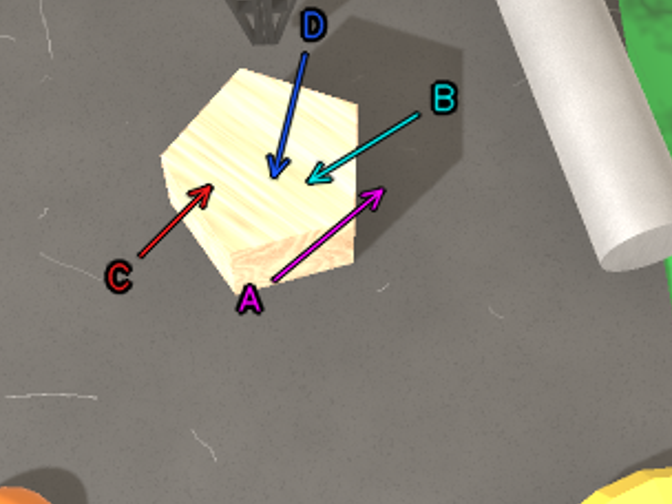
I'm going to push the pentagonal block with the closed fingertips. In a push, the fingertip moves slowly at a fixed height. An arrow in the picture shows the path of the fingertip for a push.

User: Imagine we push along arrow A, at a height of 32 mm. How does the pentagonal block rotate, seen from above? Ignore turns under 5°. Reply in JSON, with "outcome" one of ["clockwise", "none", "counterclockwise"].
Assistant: {"outcome": "counterclockwise"}
